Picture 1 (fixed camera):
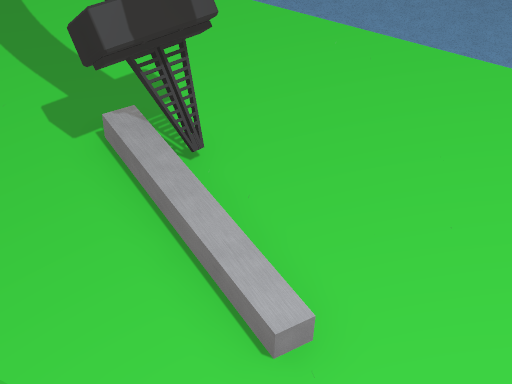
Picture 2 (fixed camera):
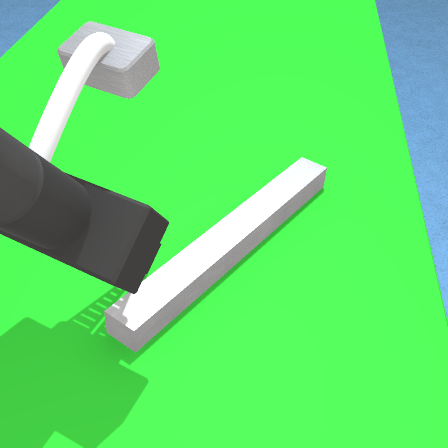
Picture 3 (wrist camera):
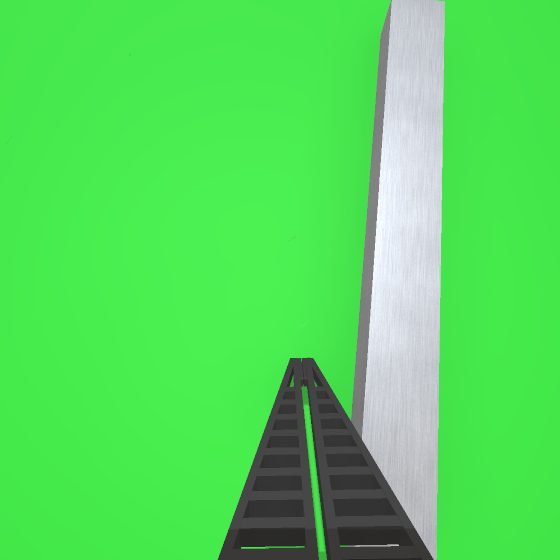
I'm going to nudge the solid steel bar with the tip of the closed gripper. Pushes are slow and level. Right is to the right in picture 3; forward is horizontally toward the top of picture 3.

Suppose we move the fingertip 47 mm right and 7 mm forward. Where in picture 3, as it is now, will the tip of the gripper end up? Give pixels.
[404, 346]

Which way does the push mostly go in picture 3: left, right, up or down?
right

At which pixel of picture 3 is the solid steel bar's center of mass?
[400, 230]

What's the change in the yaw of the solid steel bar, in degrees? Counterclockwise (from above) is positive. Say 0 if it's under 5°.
11
